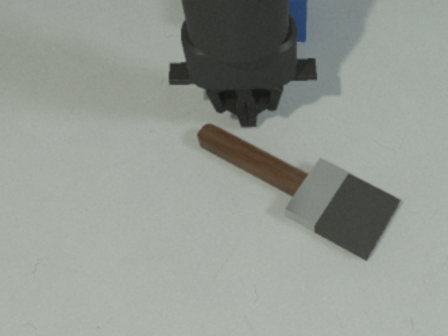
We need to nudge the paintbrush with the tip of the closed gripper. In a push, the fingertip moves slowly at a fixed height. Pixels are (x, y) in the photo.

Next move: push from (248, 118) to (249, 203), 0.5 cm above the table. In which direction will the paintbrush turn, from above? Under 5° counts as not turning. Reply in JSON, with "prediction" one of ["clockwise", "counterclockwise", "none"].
{"prediction": "counterclockwise"}
